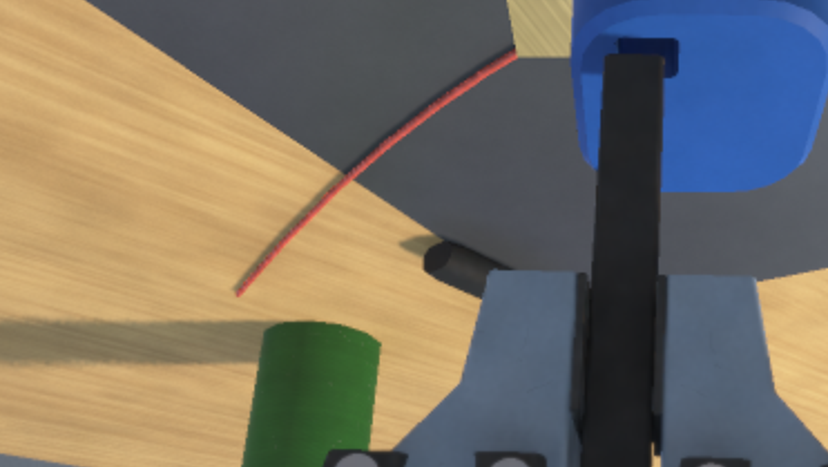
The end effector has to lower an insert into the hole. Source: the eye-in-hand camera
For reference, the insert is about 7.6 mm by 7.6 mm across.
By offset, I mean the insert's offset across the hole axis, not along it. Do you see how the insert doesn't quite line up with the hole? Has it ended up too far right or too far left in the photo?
It's ended up too far left.

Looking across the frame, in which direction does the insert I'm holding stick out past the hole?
To the left.

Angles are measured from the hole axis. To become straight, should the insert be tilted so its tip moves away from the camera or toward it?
It should be tilted so its tip moves away from the camera.

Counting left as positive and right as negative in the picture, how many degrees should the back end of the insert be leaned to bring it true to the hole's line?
-2°
